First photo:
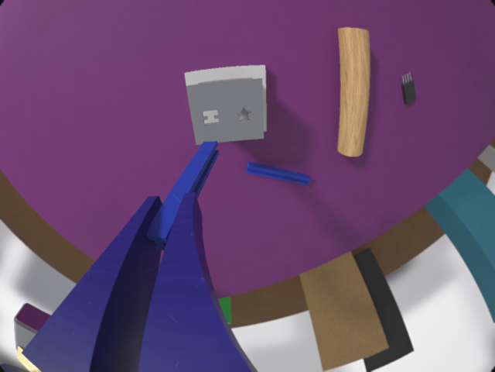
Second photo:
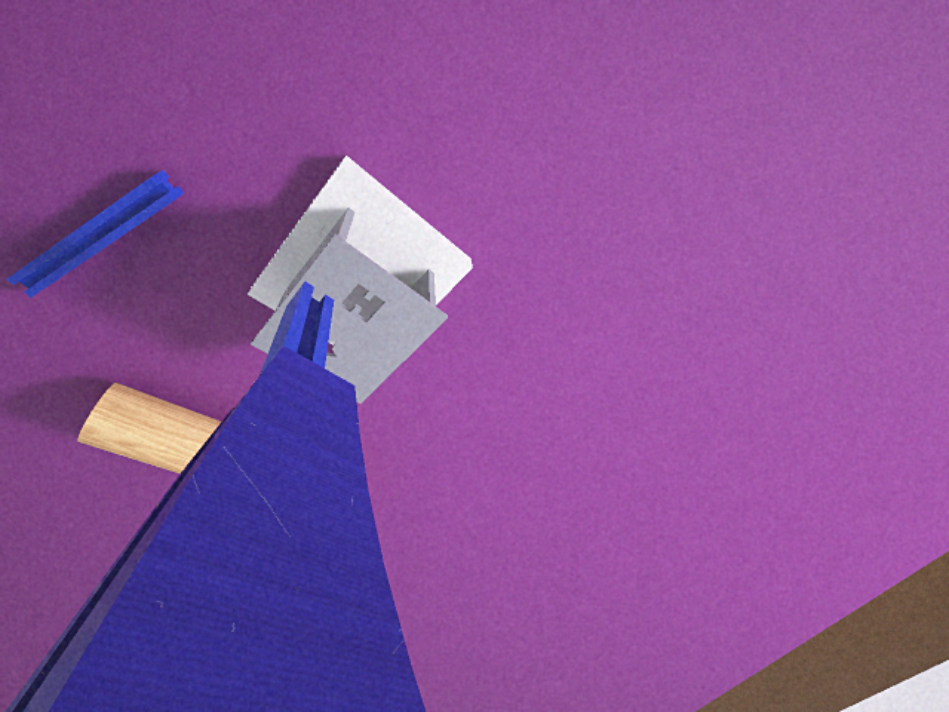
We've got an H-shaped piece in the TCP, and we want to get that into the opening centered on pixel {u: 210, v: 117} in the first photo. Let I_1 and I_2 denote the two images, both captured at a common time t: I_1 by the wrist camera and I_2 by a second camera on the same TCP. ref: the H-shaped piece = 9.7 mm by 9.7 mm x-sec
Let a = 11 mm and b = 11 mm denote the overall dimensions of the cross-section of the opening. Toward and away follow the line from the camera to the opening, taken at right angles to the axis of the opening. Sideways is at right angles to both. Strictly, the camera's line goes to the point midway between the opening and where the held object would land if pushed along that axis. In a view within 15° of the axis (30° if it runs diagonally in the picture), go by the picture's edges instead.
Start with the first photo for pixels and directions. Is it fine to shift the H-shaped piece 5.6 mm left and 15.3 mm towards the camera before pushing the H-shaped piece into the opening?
Not yet. Swing the H-shaped piece's rear end 11° right and 5° towards the camera, pivoting on its tip. Then make that move, and slide it straight in.
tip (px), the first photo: (211, 147)
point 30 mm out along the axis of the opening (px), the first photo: (206, 132)
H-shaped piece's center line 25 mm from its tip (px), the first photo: (199, 167)
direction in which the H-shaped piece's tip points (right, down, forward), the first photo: [0.12, -0.62, 0.77]
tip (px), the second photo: (310, 303)
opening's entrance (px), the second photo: (362, 303)
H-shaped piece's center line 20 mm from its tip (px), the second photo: (303, 330)
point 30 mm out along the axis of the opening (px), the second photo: (352, 356)
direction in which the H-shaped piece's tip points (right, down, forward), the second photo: [-0.21, -0.45, 0.87]
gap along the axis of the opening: 17.4 mm
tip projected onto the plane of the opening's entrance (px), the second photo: (320, 275)
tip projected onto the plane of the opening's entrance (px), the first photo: (213, 138)
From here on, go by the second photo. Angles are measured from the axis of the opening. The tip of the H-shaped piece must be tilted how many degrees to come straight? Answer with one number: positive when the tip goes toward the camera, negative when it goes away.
+12°
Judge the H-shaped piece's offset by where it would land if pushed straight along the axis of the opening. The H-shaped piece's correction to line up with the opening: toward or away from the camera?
Away
